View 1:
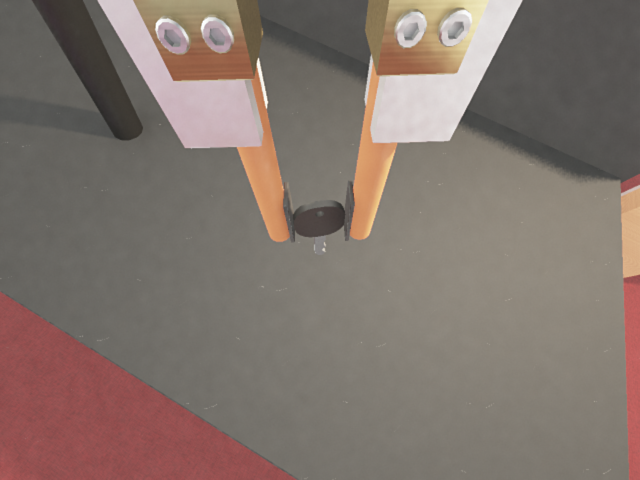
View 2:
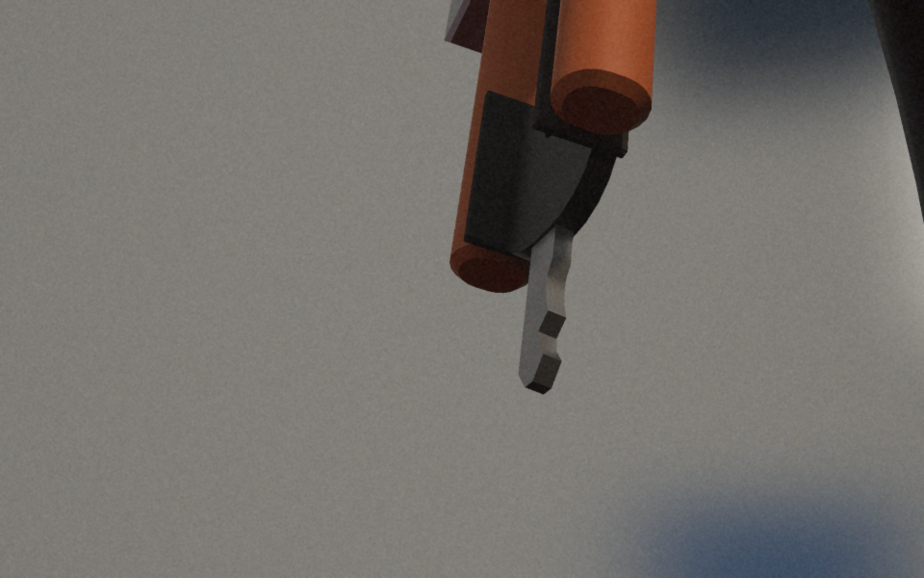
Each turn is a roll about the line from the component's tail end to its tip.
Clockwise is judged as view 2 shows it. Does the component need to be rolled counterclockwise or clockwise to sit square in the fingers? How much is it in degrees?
Counterclockwise, 9°
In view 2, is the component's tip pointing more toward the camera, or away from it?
Toward
